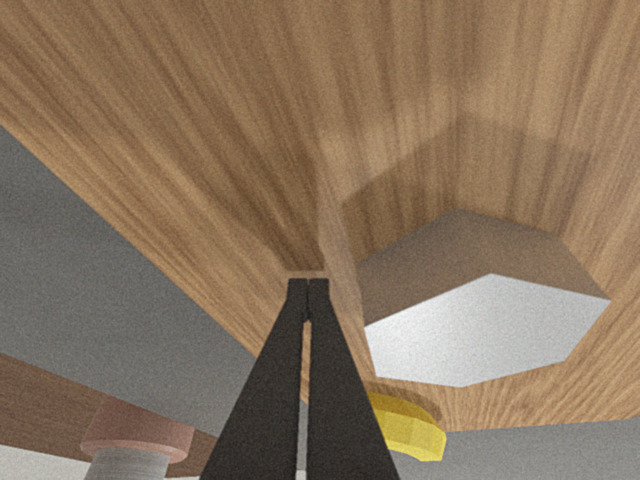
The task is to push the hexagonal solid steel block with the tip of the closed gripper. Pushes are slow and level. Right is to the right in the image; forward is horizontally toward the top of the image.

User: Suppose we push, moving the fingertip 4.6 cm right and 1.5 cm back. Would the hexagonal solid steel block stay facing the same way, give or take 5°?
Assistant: No.

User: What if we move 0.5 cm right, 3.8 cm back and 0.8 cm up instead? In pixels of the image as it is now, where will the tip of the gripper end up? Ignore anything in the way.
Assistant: (322, 349)

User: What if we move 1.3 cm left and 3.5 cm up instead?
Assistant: (259, 380)

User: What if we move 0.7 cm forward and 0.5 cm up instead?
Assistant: (308, 284)
